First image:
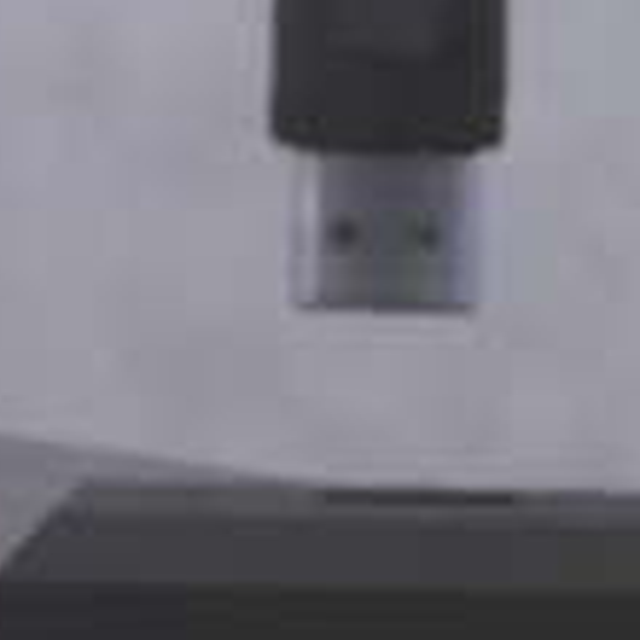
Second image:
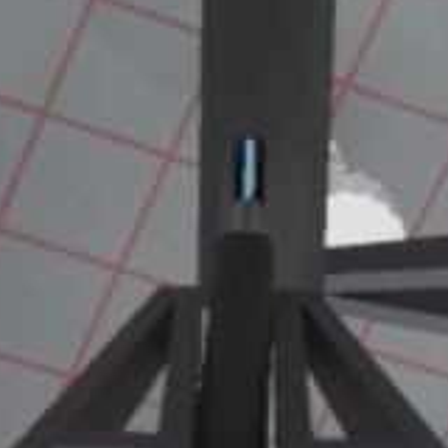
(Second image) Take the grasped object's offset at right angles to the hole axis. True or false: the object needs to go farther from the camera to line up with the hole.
False
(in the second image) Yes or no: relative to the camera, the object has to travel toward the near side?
Yes
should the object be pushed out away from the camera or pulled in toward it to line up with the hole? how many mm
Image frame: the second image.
pulled in toward the camera, 1.7 mm
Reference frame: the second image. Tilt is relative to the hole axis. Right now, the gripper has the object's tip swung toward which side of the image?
Right
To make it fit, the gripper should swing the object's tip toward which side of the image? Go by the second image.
Left
